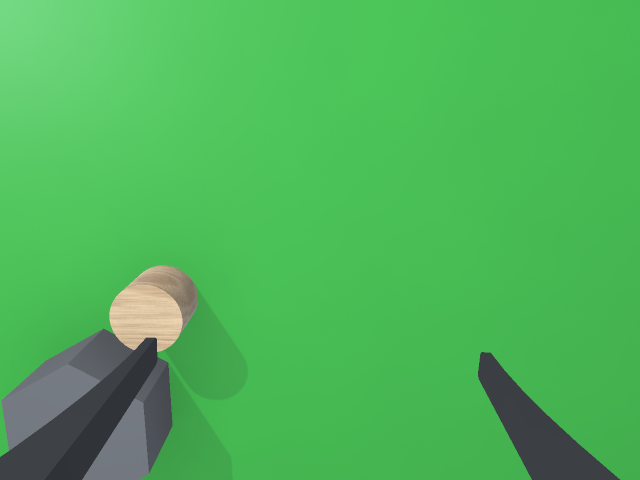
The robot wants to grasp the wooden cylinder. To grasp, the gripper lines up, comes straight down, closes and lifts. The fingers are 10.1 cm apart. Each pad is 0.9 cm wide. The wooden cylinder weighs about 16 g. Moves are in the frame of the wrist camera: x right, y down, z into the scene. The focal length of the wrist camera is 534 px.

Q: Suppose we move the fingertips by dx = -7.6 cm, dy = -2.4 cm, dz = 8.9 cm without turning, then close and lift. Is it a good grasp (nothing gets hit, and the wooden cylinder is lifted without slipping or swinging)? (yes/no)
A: no

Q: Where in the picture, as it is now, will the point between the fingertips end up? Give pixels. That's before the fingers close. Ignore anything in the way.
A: (159, 265)

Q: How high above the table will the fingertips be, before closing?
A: 1.0 cm
